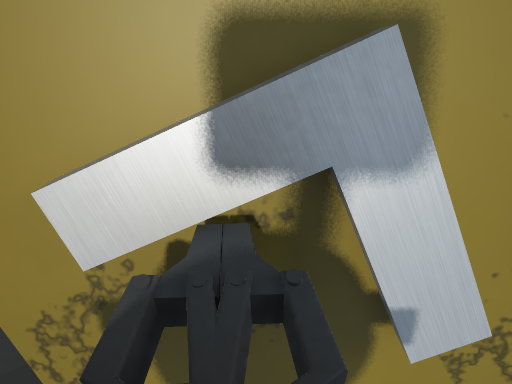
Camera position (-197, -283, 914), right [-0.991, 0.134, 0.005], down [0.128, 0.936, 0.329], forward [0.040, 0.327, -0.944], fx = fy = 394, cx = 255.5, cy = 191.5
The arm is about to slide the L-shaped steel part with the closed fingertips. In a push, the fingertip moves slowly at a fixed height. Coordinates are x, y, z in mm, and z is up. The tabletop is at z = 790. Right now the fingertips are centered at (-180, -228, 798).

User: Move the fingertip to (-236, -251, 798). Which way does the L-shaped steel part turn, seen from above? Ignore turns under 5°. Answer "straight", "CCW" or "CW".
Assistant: straight

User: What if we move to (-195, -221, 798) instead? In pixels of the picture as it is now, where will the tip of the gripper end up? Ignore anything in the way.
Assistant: (272, 251)

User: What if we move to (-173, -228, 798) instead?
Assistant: (203, 242)

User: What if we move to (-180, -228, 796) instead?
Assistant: (225, 236)
